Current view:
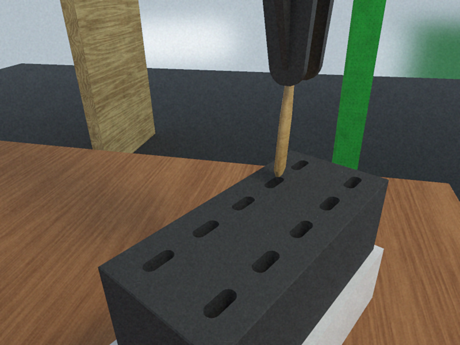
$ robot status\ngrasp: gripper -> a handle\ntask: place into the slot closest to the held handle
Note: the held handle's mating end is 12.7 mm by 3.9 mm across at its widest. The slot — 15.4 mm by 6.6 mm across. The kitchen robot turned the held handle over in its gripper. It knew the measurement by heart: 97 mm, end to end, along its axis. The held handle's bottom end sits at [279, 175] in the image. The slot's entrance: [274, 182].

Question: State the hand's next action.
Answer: Tilt the handle's rear end 3.4 deg left and 9.4 deg to the near side, pivoting on its leading end. Roll it 13.9 deg clockwise, as seen from its rear end. Move the handle 2.6 mm left and 2.9 mm to the near side. Then guide it straight in.

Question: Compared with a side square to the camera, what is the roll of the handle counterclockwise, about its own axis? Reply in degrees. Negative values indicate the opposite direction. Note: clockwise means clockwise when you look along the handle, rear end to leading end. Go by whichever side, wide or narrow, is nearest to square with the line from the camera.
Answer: -17.0

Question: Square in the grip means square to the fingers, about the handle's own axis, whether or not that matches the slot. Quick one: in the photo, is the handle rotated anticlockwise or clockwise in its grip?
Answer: It's rotated anticlockwise in its grip.

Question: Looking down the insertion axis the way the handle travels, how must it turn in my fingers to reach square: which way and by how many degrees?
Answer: Clockwise, 14.1 degrees
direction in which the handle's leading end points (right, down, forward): [-0.06, 0.94, 0.33]
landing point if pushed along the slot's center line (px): [278, 180]
